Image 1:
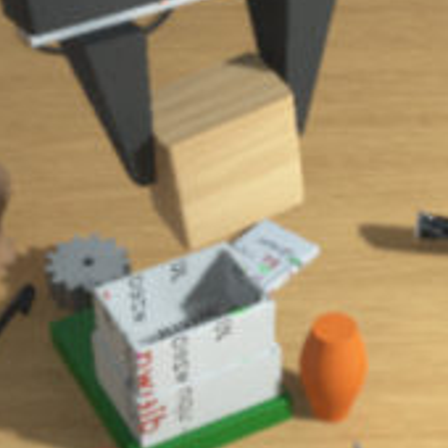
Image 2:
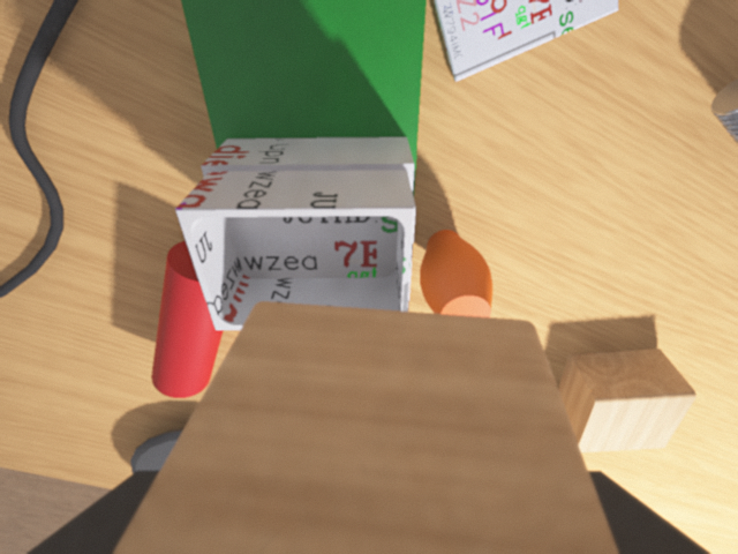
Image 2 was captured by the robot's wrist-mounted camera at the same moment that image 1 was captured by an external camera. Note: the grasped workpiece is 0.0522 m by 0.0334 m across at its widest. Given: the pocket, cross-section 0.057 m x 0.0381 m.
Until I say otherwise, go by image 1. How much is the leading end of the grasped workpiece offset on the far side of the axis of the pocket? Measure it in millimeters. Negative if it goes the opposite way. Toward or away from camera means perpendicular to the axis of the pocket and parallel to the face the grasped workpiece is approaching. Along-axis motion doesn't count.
11.8
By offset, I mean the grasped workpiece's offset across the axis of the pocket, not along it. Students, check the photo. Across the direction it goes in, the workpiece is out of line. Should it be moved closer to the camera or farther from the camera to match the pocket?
Closer
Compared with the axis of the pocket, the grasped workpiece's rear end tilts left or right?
Left
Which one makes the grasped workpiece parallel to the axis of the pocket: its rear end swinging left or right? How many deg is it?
Right, 6 deg
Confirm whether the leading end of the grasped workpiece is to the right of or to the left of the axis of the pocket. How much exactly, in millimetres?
Right, 19.4 mm
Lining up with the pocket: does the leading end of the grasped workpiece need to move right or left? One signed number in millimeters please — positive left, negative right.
19.4
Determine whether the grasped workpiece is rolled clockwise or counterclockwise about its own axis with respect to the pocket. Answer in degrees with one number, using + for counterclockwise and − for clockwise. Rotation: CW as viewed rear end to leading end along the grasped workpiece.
-1
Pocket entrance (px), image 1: [183, 295]
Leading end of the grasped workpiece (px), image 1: [228, 202]
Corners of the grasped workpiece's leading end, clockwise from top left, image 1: [150, 205], [266, 155], [306, 200], [187, 253]
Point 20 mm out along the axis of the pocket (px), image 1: [181, 257]
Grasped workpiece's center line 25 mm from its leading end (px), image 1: [219, 152]
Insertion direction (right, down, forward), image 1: [0.00, 0.66, 0.76]
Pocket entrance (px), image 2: [303, 276]
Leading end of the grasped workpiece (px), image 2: [387, 373]
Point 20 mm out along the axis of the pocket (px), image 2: [292, 323]
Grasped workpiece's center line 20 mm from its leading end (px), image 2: [378, 467]
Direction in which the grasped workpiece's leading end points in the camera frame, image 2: [0.11, -0.56, 0.82]
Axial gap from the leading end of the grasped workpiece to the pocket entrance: 37.4 mm
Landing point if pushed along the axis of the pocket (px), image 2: [382, 269]
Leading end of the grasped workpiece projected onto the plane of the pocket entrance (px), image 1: [229, 273]
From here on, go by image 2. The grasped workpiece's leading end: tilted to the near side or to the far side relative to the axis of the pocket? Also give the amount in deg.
Far side, 1 deg
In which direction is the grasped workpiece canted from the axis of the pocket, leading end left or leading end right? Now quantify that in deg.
Right, 6 deg
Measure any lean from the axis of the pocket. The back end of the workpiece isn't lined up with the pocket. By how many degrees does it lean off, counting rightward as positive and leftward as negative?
-6°
